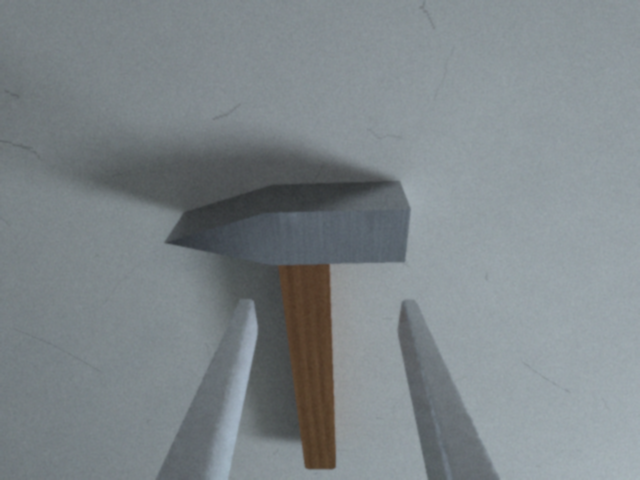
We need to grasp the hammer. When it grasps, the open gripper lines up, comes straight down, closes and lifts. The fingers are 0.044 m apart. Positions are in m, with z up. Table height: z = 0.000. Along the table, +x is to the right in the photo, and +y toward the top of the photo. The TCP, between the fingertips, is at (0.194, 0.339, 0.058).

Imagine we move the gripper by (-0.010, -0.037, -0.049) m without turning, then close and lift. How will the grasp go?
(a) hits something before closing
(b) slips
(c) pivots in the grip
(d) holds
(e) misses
d

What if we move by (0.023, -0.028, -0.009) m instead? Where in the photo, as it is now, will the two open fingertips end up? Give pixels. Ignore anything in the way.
(330, 352) and (450, 353)

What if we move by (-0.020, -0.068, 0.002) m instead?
(223, 438) and (331, 439)

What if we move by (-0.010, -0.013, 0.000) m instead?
(228, 343) and (363, 343)

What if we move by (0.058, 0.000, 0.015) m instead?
(458, 356) and (622, 358)
